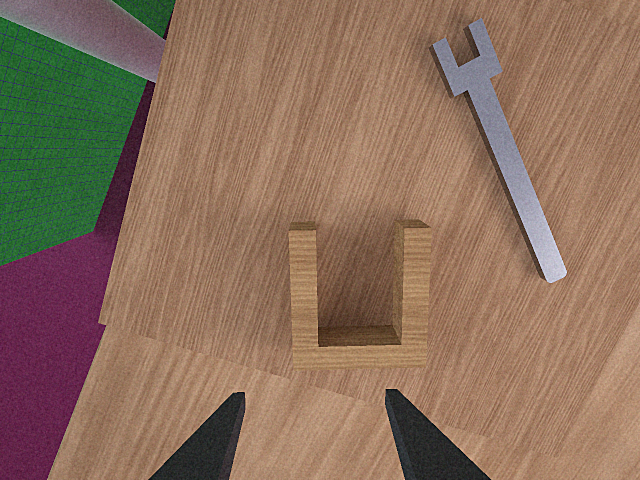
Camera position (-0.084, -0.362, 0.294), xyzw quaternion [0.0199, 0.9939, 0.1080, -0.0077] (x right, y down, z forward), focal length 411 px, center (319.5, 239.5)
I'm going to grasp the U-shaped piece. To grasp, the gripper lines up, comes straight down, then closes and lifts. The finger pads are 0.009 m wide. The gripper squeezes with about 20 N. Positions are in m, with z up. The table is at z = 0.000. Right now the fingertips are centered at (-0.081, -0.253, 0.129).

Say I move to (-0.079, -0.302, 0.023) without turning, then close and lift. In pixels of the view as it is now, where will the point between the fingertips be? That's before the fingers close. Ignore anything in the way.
(308, 241)

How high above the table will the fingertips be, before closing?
0.023 m

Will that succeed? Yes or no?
Yes
